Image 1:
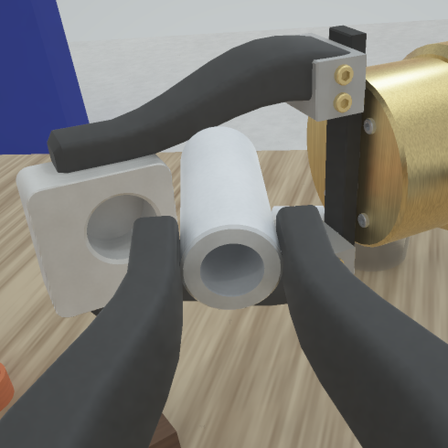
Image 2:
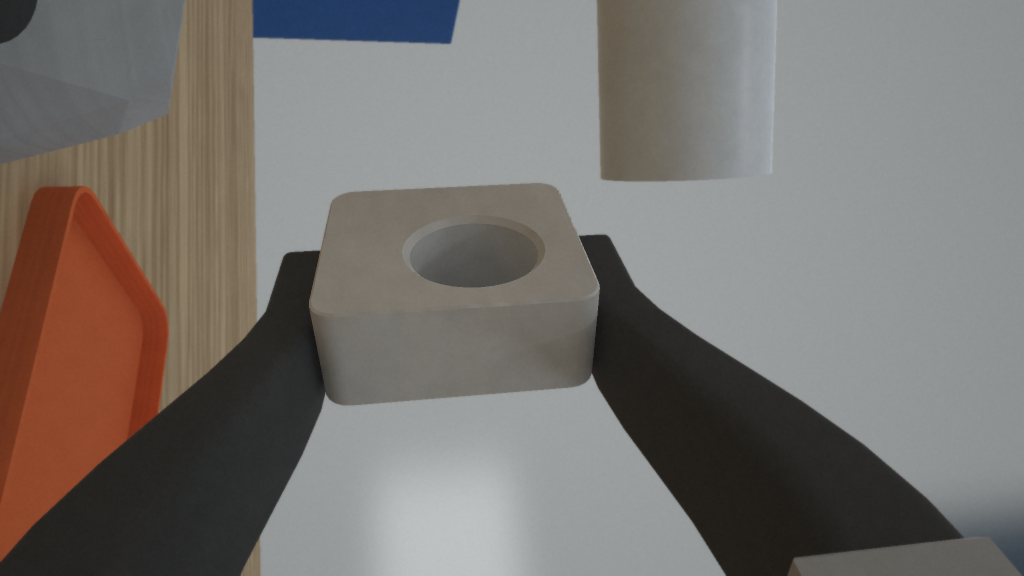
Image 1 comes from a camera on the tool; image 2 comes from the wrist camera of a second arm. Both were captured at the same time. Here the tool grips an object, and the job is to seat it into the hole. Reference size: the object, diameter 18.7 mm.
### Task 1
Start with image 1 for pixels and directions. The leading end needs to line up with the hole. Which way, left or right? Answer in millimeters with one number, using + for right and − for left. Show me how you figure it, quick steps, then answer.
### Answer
Leading end at (219, 163), hole at (124, 229)
Gap along the axis ≈ 20.3 mm
Pushed straight in, it lands at (188, 136)
Its miss has a component of 75.5 px right
Scale that way ≈ 3.63 px/mm
Offset = 75.5 / 3.63 = 20.8 mm
Final answer: -20.8
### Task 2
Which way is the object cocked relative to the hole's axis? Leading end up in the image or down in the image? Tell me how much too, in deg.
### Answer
1° up
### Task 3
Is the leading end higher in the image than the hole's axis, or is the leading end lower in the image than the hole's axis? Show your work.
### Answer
Leading end at (219, 163), hole at (124, 229)
Gap along the axis ≈ 20.3 mm
Pushed straight in, it lands at (188, 136)
Its miss has a component of 77.5 px up in the image
Scale that way ≈ 3.38 px/mm
Offset = 77.5 / 3.38 = 22.9 mm
Final answer: higher
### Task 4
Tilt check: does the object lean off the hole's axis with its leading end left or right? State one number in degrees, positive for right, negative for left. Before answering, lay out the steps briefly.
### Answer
Leading end at (219, 163)
30 mm back along its center line: (226, 224)
If it were straight, that would be at (279, 214)
The difference has a component of 49.5 px left
At about 4.51 px/mm, that's 49.5 / 4.51 = 11.0 mm
Its rear end leans asin(11.0 / 30) = 22° that way, so its leading end points right
Final answer: 22
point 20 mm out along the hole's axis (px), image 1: (148, 264)
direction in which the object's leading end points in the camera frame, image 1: [-0.14, -0.55, 0.83]
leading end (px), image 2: (683, 175)
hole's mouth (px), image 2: (474, 248)
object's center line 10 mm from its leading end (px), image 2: (683, 83)
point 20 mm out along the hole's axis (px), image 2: (470, 121)
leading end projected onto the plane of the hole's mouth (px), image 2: (660, 319)
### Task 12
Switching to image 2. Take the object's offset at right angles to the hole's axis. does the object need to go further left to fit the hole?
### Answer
yes
